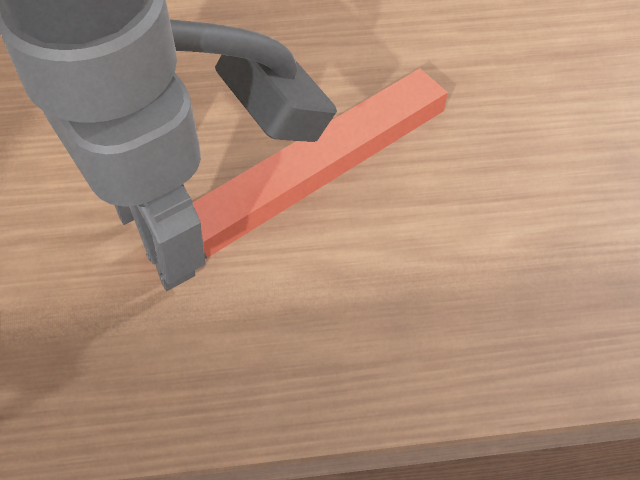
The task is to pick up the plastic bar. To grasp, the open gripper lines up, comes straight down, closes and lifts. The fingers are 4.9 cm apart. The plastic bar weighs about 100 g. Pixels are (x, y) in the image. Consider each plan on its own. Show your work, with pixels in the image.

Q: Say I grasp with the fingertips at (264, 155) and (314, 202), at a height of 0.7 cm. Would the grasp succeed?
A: Way in: clear.
The fingers overlap it by 1.1 cm from their tips.
Width at the pads: 2.8 cm
Once gripped, the pads press on it head-on.
Weight: about 100 g
Center of mass: (303, 167), 1.2 cm horizontally from the middle of where it's gripped
The pads can hold that.
Answer: Yes

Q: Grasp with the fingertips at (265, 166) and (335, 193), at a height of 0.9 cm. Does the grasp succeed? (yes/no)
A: Way in: a finger hits the plastic bar at (252, 167).
Answer: no
